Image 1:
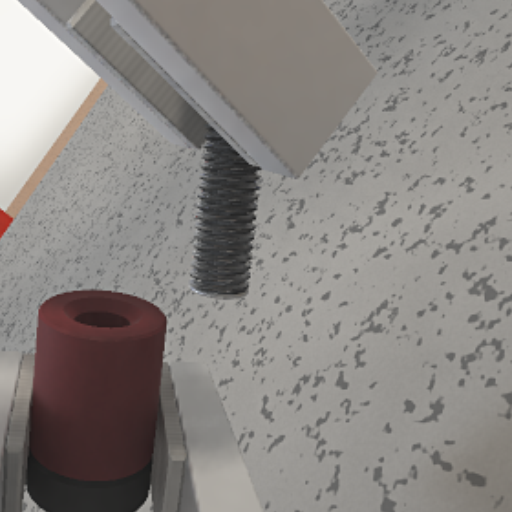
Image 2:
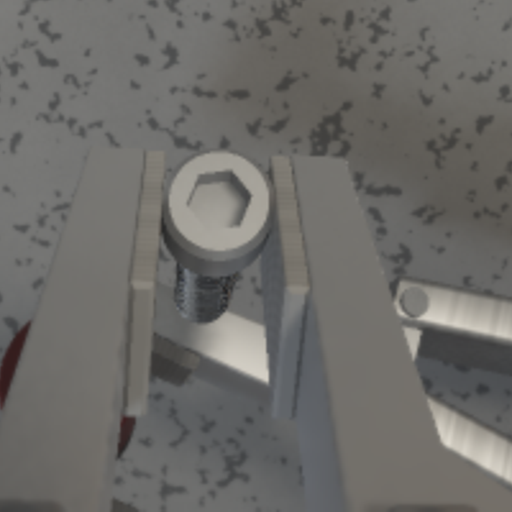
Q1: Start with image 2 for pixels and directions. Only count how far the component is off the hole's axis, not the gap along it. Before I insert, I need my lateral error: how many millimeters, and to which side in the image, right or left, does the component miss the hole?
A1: 16.9 mm, right
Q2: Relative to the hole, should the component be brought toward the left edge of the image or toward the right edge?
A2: It should be brought toward the left edge.
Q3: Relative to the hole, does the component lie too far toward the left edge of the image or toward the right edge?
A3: It lies too far toward the right edge.
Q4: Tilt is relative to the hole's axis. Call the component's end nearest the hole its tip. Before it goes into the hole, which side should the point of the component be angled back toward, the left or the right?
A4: It should be angled back toward the left.
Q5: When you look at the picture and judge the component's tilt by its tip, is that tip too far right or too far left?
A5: The tip is too far right.
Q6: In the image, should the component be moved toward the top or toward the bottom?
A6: Bottom
